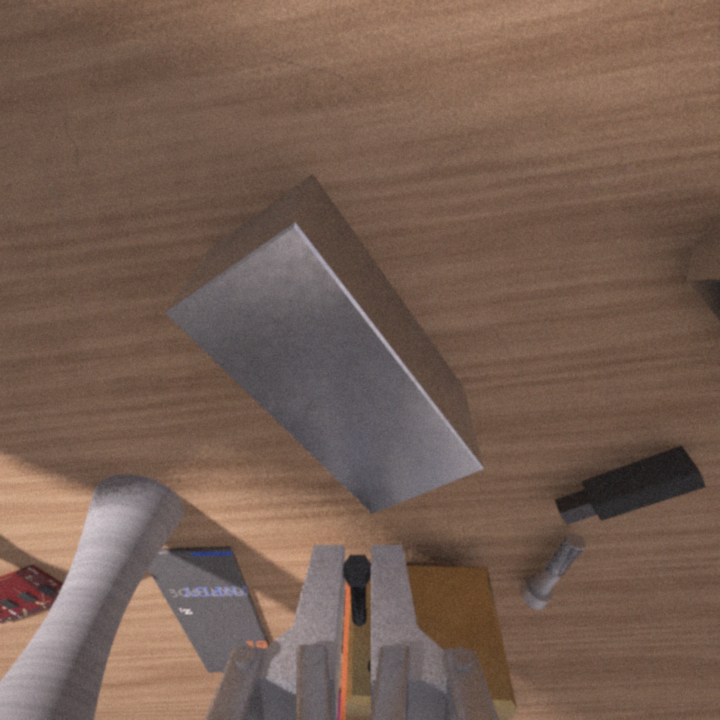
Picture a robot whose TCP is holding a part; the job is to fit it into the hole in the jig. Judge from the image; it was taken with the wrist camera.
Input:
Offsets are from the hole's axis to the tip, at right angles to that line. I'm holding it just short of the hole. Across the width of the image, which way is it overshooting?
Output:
To the left.
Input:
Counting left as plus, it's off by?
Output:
6 mm
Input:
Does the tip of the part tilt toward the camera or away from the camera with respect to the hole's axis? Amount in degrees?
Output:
0°
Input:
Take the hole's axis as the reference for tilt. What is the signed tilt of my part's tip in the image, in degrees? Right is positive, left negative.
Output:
2°
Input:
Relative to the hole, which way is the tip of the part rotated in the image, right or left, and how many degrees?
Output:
Right, 2 degrees
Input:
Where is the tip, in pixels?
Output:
(359, 619)
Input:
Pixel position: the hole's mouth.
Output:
(375, 666)
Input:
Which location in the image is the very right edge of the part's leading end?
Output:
(366, 619)
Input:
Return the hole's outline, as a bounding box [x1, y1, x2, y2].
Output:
[367, 658, 383, 675]
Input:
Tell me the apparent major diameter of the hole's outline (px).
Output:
17 px
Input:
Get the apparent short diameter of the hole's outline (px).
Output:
16 px
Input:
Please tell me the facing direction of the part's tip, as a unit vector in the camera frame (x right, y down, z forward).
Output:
[0.02, 0.81, 0.58]
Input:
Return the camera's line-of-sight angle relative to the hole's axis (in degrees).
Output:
23°
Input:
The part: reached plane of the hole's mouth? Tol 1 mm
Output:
no
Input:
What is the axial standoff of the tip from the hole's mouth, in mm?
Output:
31 mm
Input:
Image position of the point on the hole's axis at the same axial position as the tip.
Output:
(378, 622)
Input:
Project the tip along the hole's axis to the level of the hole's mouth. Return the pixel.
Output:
(357, 663)
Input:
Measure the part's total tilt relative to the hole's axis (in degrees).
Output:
2°
